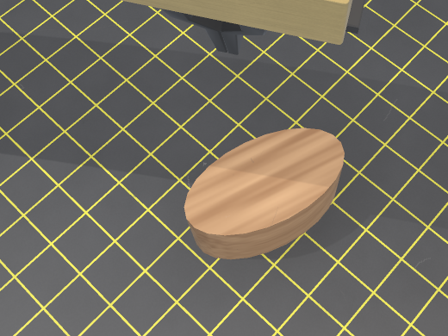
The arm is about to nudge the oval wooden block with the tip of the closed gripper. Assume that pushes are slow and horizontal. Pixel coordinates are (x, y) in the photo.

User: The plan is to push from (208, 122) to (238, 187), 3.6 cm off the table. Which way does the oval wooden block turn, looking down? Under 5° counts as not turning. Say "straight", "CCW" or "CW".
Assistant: CCW
